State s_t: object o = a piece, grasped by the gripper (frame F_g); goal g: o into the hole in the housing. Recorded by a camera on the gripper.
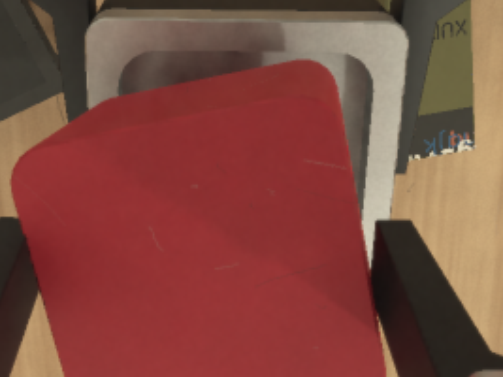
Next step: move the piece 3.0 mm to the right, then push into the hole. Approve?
Not yet. Tilt the piece's rear end 6° to the right and 9° away from the viewer, pivoting on its leading end. Roll it 13° clockwise, as seen from its rear end. Then make that move, and push it straight in.
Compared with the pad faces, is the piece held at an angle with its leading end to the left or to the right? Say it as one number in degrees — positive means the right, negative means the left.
7
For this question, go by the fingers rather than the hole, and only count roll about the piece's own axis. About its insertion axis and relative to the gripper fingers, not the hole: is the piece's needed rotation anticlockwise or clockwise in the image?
clockwise
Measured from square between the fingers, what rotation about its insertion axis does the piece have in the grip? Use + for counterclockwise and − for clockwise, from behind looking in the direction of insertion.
13°
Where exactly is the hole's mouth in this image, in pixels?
(244, 173)
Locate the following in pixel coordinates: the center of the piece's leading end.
(230, 201)
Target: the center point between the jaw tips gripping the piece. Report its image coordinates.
(205, 254)
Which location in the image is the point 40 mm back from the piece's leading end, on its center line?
(201, 278)
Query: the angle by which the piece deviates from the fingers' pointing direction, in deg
11°
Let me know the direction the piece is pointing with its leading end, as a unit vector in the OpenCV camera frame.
[0.10, -0.29, 0.95]
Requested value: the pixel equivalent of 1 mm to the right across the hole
5.2
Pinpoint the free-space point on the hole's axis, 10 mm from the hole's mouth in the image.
(246, 193)
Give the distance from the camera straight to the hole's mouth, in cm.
17.1 cm
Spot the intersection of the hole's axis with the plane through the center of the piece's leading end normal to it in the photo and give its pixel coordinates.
(246, 201)
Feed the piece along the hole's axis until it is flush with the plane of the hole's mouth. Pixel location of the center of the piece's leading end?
(228, 173)
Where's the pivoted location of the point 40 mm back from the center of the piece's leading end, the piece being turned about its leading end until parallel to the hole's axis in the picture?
(236, 316)
